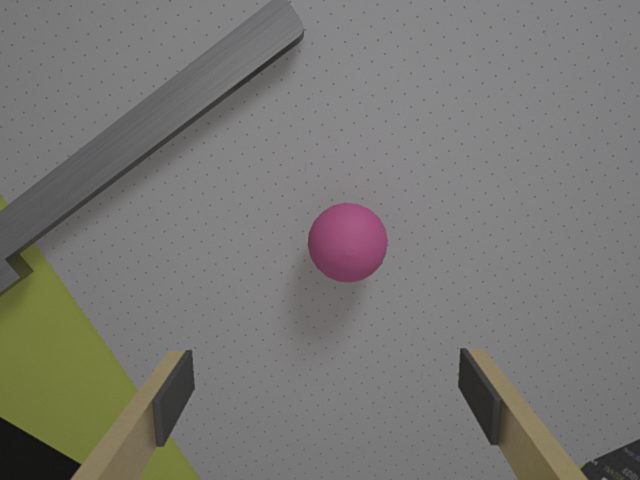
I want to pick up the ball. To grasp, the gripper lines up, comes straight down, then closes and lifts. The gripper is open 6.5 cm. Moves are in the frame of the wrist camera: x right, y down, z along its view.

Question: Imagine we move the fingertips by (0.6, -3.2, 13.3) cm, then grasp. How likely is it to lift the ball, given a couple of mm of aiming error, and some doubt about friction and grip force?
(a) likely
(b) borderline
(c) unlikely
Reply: b

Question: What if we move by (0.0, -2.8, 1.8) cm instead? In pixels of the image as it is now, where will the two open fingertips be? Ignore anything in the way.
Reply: (212, 252) and (438, 250)

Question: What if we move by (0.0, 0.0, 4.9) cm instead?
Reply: (233, 328) and (415, 327)

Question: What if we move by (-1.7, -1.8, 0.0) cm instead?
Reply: (124, 297) and (388, 295)
